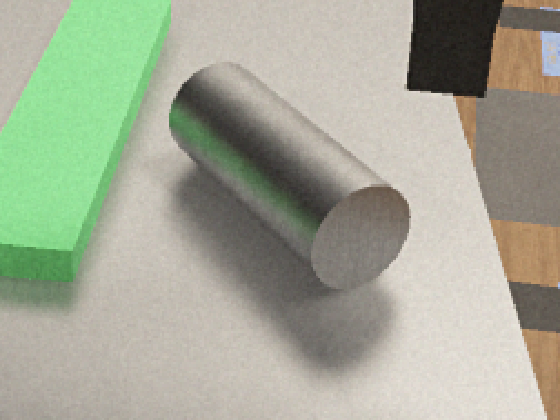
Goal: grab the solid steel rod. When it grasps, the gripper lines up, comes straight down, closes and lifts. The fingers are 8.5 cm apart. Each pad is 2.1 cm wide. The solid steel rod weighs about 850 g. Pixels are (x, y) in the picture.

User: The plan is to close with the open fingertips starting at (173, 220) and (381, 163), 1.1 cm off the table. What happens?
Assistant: It's held firmly, and lifts cleanly.
